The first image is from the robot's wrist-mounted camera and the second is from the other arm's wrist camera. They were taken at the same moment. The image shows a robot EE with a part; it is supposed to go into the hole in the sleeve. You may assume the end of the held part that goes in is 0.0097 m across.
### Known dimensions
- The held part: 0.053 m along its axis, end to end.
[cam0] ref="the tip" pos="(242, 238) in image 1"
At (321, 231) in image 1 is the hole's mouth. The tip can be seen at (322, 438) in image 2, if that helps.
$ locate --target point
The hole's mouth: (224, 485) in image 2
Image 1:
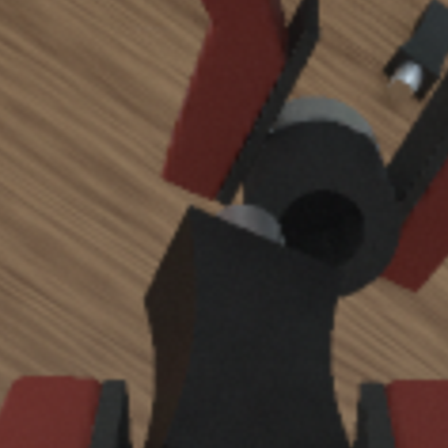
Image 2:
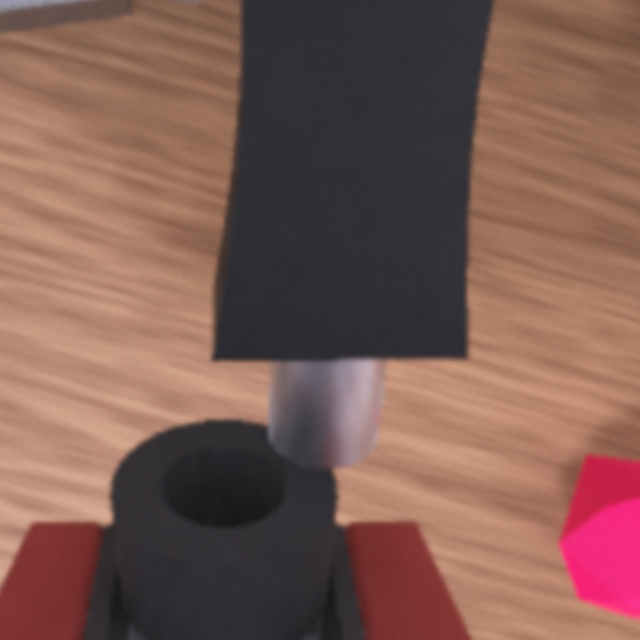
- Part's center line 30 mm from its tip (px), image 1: (242, 377)
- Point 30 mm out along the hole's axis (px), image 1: (341, 359)
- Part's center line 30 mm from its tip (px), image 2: (351, 66)
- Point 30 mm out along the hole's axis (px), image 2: (224, 119)
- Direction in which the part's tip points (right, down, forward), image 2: [0.01, 0.76, 0.65]
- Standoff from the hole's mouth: 2 mm
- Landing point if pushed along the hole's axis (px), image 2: (320, 454)
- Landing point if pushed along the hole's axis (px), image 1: (242, 232)
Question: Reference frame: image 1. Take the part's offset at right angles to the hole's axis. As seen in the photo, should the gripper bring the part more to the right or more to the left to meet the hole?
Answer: It should bring it more to the right.
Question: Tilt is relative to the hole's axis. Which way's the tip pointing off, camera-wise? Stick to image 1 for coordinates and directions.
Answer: Toward the camera.
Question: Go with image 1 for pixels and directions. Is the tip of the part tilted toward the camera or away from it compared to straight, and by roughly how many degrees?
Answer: Toward the camera, 2°
